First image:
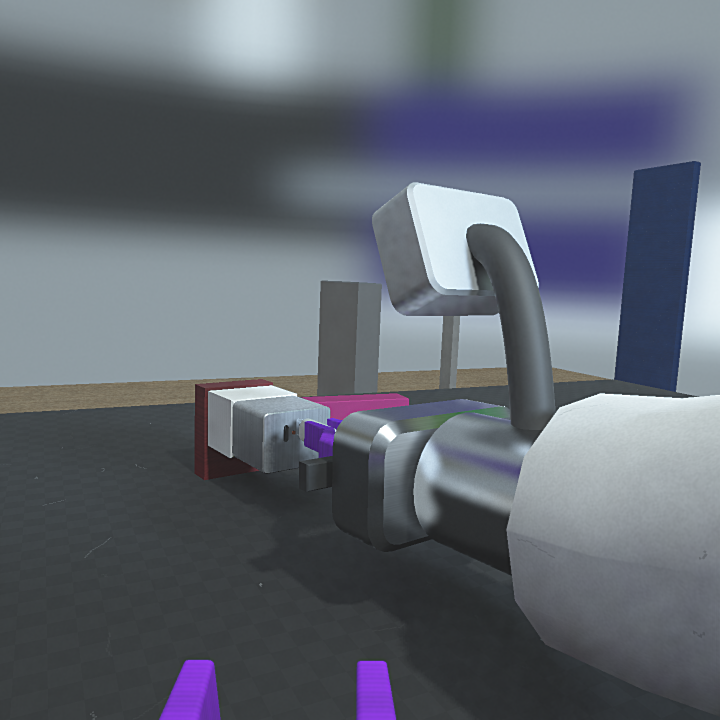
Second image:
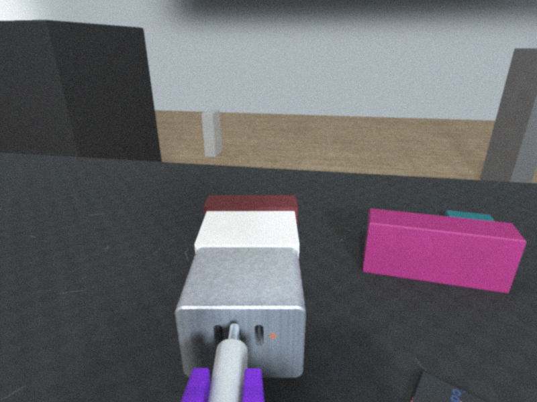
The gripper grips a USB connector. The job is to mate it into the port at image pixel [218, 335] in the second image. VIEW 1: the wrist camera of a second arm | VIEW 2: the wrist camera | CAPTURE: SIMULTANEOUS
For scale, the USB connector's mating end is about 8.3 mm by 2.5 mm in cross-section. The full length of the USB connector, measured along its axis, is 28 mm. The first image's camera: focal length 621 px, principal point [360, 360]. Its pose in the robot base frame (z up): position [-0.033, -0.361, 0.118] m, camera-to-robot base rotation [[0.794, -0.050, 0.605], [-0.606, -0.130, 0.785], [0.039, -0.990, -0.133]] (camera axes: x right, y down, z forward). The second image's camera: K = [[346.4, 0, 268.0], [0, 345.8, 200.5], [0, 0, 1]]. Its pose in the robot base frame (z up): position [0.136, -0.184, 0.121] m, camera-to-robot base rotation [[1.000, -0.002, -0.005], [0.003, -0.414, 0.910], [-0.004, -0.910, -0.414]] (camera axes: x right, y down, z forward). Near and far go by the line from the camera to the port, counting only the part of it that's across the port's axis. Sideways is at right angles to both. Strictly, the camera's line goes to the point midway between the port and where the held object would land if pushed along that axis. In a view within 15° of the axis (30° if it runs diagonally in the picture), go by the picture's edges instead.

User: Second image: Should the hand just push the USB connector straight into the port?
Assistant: No. Shift the USB connector 4.7 mm to the left and 4.1 mm further from the camera. Then guide it straight in.
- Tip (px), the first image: [298, 426]
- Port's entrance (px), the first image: [286, 433]
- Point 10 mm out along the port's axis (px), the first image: [296, 438]
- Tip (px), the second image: [234, 333]
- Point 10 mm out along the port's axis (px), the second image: [213, 362]
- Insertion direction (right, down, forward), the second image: [0.00, -0.41, 0.91]
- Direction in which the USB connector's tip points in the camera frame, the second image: [0.00, -0.41, 0.91]
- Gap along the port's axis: 2.5 mm
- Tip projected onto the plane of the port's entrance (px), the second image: [235, 327]
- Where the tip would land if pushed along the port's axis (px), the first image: [295, 425]
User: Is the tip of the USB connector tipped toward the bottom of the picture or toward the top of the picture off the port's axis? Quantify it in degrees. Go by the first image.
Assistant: 0°
